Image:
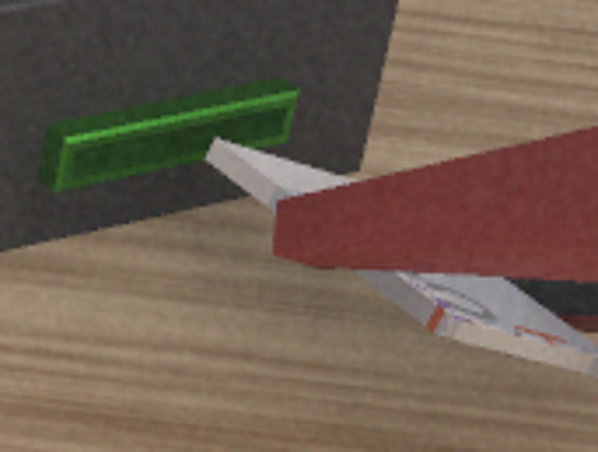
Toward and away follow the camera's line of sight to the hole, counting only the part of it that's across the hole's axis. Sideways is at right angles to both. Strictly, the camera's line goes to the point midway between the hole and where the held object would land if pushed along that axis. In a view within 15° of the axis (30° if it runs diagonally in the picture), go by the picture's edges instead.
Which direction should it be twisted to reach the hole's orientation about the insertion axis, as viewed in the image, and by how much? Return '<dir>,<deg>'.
counterclockwise,23.1
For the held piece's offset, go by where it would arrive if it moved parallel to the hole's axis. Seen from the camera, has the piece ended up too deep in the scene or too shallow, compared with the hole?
Too deep
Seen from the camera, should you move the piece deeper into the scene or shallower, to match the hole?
Shallower
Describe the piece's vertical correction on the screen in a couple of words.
Move it down
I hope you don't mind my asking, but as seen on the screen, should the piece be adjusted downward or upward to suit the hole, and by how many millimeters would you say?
Downward, 3.9 mm
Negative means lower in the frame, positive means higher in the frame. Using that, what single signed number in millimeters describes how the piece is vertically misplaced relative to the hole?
+3.9 mm
